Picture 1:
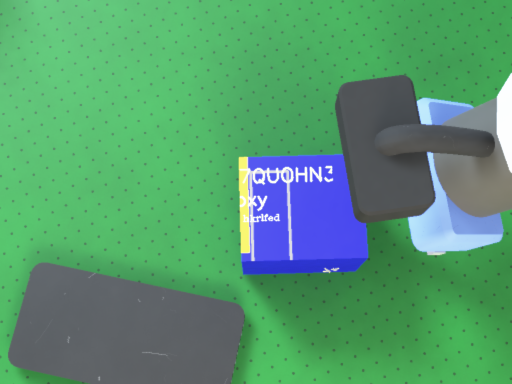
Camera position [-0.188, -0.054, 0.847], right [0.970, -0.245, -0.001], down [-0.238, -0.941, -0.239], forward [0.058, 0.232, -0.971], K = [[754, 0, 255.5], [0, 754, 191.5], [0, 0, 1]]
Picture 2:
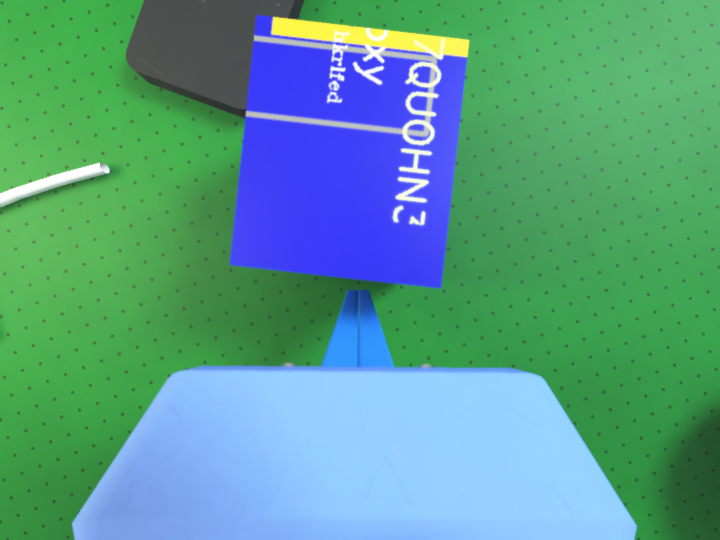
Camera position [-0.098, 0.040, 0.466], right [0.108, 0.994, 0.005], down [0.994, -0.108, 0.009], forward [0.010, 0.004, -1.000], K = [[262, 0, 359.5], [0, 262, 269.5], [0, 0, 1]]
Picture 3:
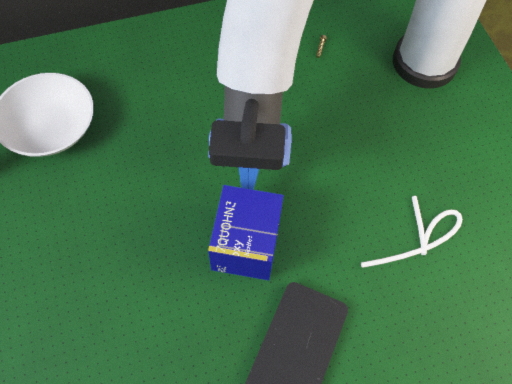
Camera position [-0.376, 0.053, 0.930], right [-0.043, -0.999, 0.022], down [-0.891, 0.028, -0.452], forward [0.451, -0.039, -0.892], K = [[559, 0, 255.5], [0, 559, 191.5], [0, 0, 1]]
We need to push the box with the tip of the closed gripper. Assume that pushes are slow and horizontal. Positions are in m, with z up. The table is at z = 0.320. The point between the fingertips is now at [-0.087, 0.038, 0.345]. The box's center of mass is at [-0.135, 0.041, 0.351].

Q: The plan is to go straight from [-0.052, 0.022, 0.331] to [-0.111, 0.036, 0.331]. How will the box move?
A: It slides along with almost no turn.
